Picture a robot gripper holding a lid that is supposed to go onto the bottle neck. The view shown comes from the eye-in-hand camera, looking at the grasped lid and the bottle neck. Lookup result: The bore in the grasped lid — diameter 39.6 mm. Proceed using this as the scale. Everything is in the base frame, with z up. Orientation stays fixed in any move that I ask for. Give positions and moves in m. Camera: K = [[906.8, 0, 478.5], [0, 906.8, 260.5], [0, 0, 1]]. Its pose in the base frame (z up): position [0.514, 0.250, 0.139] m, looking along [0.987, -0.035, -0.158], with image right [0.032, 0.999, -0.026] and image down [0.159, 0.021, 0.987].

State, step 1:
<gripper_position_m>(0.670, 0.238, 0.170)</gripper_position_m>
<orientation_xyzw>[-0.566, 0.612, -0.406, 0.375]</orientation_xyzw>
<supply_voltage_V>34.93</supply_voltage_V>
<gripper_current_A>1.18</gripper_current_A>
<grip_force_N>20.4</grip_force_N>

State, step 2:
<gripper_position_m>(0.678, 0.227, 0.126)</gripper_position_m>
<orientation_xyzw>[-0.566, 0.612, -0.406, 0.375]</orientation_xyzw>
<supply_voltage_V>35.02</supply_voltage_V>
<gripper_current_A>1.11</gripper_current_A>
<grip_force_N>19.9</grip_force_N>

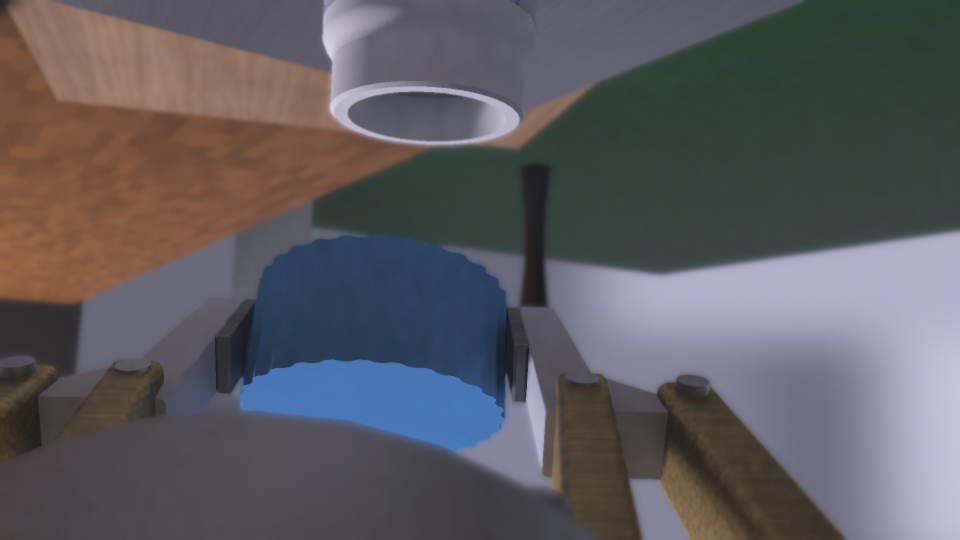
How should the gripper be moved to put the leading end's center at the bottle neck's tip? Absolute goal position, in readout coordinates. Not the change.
(0.686, 0.233, 0.089)
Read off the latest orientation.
[-0.566, 0.612, -0.406, 0.375]
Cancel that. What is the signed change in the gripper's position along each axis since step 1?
(0.008, -0.011, -0.044)
